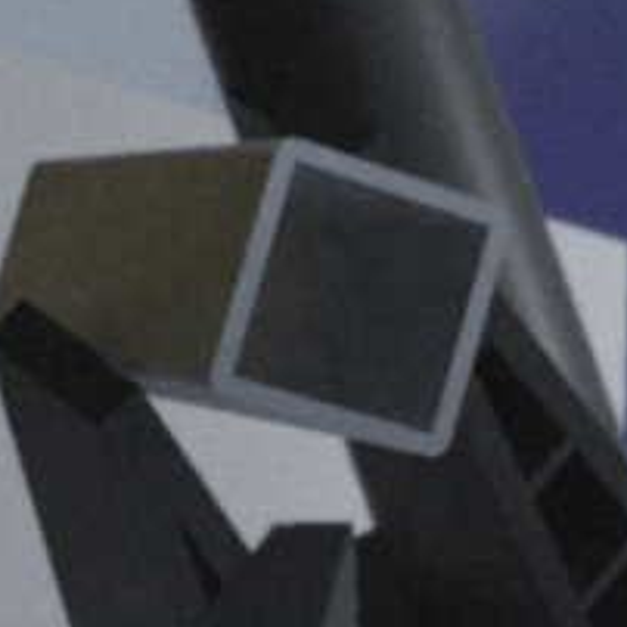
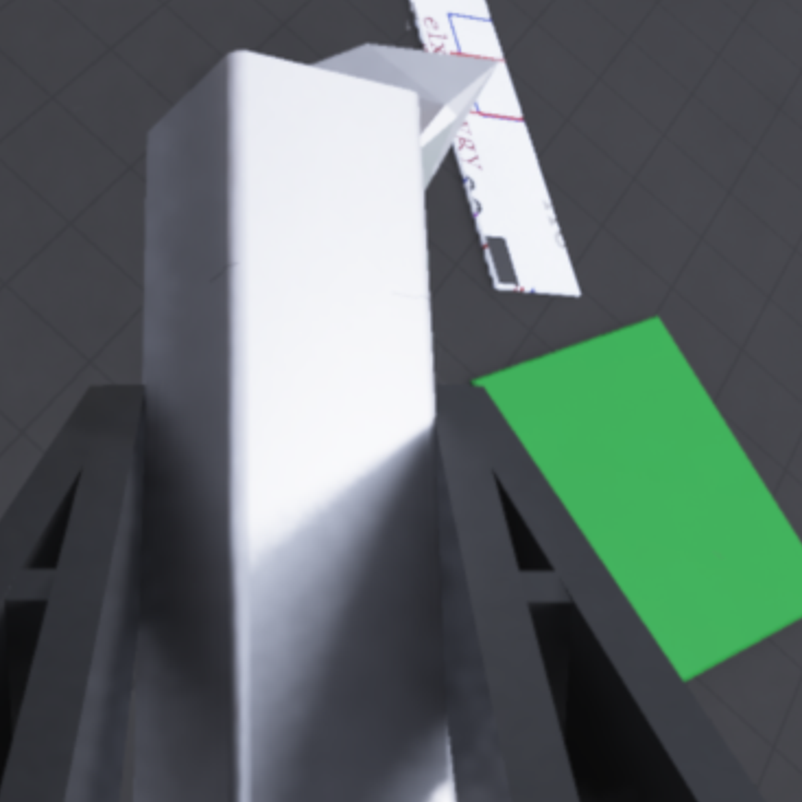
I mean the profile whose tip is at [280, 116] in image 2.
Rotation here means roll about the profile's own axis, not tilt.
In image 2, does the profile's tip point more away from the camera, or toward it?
Away
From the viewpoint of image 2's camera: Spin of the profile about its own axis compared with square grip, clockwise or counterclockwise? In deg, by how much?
Clockwise, 28°
